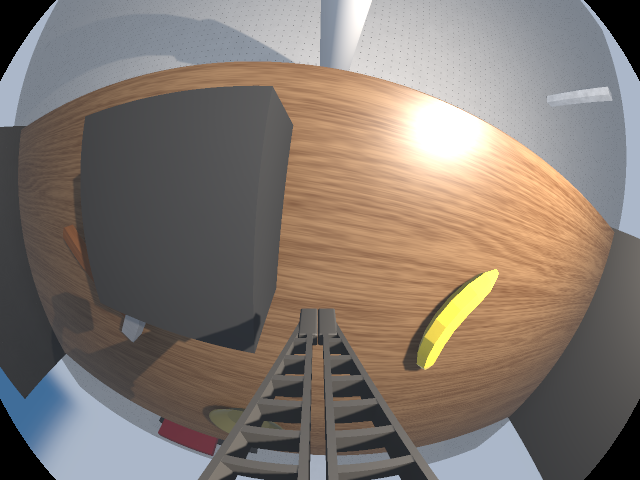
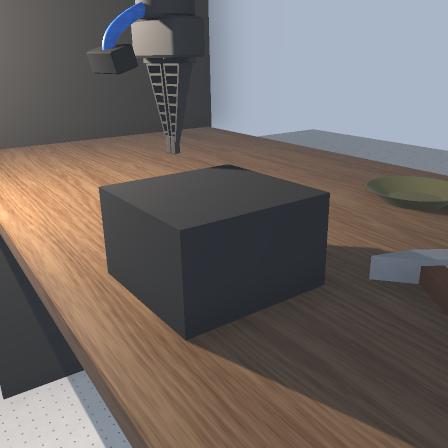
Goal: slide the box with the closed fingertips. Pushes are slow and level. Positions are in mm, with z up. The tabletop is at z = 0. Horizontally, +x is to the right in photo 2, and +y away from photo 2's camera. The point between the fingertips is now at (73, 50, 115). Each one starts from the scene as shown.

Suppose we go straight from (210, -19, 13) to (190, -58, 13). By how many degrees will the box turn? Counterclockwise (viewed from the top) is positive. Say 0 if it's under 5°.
-8

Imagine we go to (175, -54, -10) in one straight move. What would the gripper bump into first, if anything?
The box

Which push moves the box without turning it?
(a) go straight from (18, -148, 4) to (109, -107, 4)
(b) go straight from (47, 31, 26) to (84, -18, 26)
(b)
